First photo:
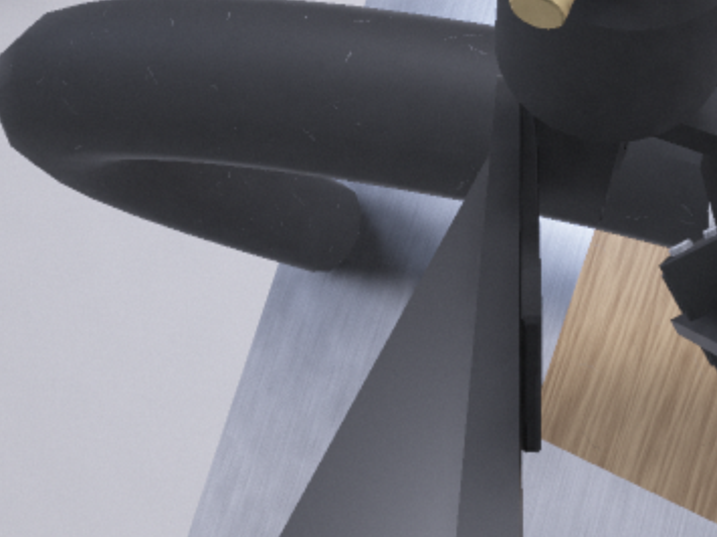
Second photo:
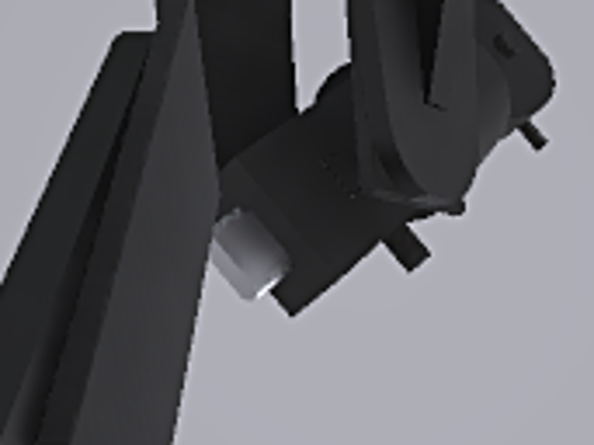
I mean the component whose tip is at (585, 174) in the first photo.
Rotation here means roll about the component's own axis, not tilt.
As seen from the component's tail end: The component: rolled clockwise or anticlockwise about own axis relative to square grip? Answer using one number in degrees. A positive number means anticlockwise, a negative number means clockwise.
-22

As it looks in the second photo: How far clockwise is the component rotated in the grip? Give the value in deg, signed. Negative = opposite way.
-22

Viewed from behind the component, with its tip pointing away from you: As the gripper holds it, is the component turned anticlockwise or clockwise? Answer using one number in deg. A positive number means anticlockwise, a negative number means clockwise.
-22

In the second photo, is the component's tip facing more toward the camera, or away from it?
toward

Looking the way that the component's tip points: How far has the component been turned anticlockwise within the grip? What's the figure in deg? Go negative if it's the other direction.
-22
